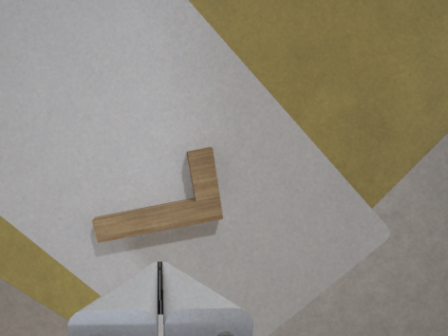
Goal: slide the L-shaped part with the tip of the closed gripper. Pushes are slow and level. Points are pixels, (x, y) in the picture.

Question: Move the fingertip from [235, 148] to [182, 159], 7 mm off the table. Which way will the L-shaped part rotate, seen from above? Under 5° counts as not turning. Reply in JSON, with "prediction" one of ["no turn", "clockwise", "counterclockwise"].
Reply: {"prediction": "counterclockwise"}
